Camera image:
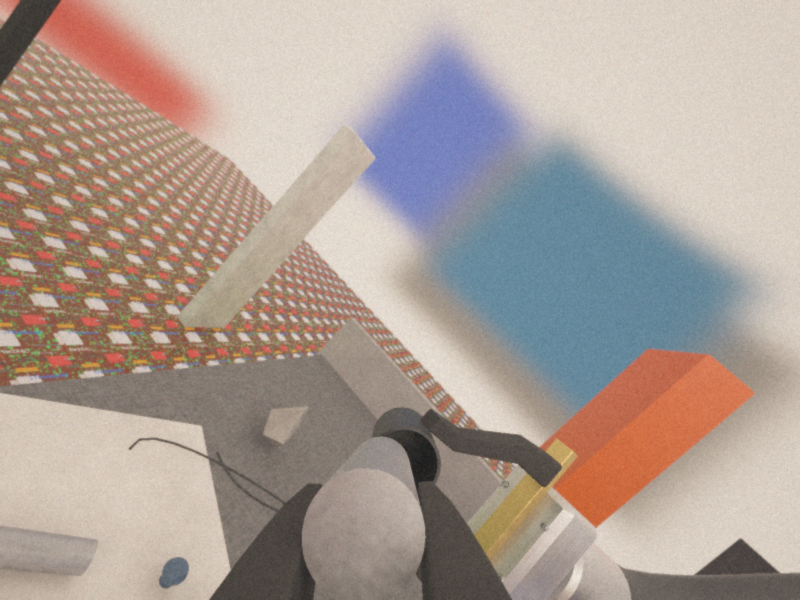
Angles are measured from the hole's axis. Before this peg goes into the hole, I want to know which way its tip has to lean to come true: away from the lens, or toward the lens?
Toward the lens
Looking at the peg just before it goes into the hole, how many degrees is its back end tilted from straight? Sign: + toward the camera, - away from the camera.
+10°
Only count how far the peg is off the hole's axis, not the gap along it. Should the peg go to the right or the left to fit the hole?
It should go to the right.
